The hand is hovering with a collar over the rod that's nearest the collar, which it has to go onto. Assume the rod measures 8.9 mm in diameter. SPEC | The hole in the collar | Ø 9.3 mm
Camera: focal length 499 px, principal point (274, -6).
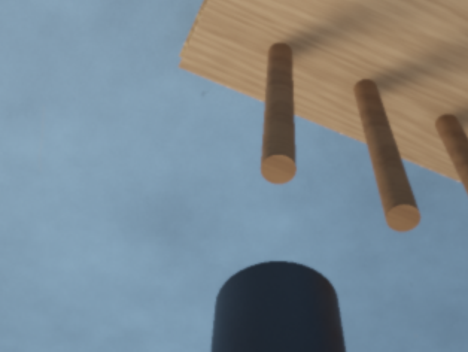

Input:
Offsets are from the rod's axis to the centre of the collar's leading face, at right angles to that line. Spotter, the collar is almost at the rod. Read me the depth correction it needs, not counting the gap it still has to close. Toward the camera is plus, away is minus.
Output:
+1.1 mm
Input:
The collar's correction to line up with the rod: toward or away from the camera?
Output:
Toward
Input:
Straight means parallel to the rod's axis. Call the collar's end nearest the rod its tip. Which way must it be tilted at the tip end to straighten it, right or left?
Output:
right
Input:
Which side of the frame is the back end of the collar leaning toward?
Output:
Right
